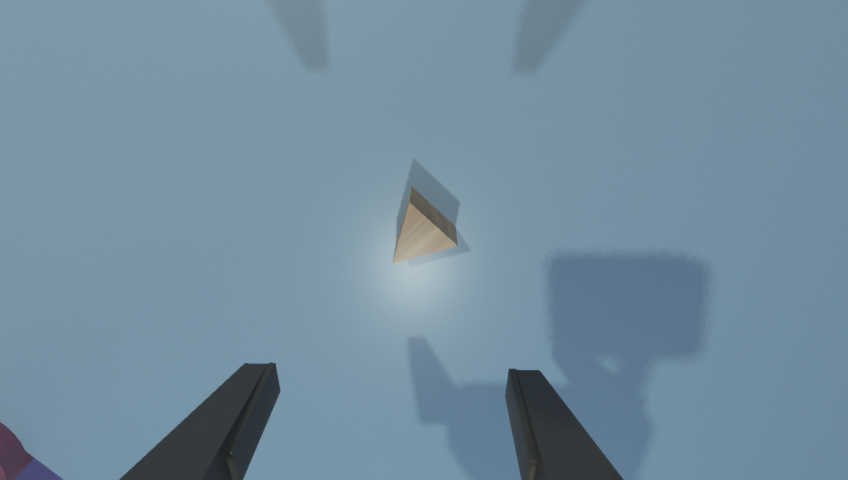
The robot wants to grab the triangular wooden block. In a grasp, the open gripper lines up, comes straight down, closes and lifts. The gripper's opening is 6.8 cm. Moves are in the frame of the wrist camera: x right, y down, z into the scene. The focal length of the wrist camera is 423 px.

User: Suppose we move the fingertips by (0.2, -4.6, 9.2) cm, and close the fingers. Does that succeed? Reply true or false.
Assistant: true
